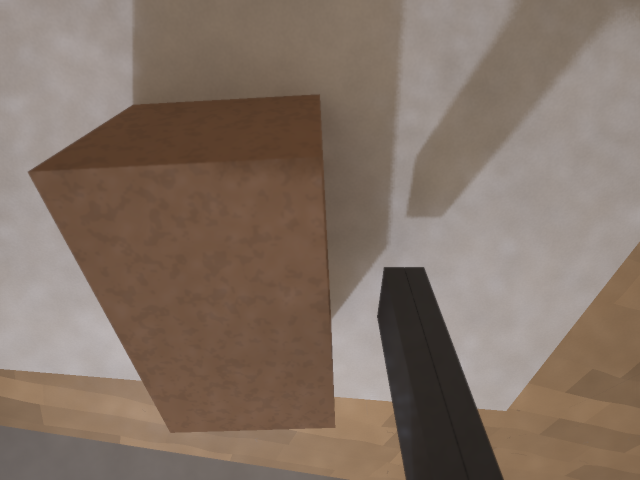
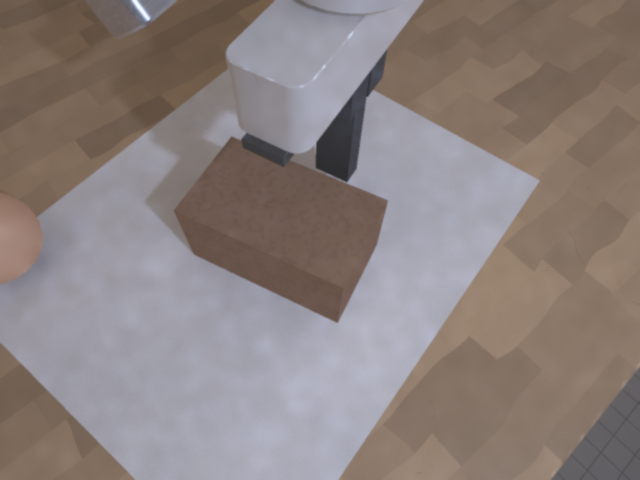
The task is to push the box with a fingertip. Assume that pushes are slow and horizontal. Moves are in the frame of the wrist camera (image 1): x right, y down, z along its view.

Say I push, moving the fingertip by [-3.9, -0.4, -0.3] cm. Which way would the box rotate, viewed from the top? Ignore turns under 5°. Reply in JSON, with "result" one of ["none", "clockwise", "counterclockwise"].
{"result": "none"}

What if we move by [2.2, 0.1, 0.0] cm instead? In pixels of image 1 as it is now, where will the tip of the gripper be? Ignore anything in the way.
[467, 295]

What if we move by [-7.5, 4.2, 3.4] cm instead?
[197, 383]
